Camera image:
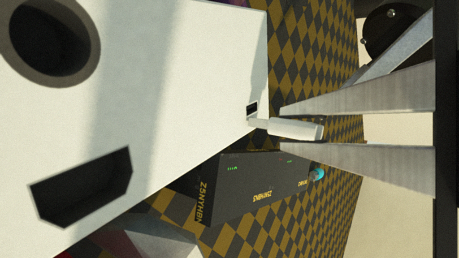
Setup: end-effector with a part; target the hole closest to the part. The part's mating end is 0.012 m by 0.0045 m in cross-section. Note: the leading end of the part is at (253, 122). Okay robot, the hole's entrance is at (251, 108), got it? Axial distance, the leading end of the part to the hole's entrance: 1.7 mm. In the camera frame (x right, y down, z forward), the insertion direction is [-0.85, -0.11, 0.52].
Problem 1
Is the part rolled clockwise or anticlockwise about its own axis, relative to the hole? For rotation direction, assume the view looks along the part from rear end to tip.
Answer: clockwise
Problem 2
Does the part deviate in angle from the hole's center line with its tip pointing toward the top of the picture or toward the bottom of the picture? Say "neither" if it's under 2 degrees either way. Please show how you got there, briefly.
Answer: Tip at (253, 122)
30 mm back along its center line: (311, 131)
If it were straight, that would be at (312, 128)
The difference has a component of 3.5 px toward the bottom of the picture
At about 2.19 px/mm, that's 3.5 / 2.19 = 1.6 mm
Its rear end leans asin(1.6 / 30) = 3° that way, so its tip points toward the top of the picture
Answer: up
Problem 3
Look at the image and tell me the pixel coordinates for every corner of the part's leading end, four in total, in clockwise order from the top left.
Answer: (248, 117), (259, 118), (257, 126), (247, 126)
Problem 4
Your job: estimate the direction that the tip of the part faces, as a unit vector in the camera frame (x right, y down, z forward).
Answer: [-0.84, -0.16, 0.53]
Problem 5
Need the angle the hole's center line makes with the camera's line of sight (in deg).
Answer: 63 degrees
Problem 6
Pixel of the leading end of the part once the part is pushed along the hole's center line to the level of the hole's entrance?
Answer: (250, 121)
